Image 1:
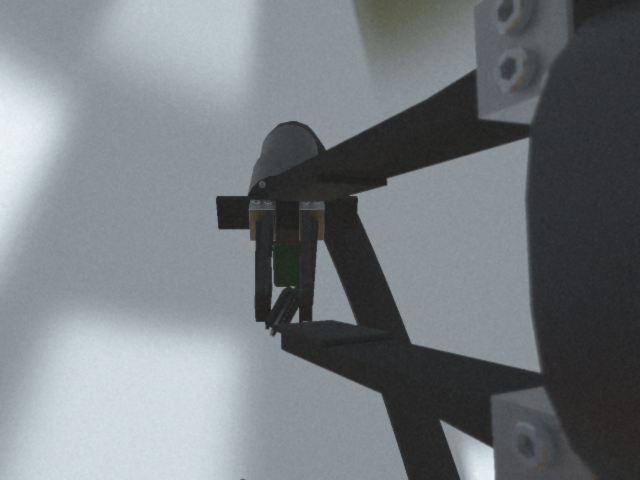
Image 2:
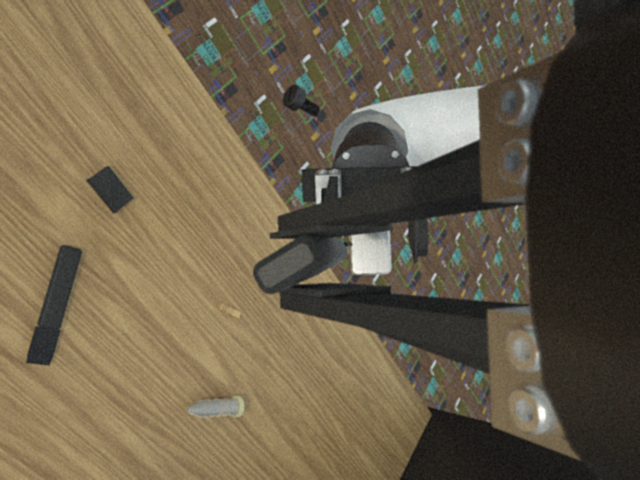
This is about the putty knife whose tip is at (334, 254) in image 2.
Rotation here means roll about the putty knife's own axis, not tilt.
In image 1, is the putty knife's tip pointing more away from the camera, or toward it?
toward
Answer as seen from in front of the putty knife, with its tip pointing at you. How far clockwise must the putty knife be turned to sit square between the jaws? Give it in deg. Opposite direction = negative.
-29
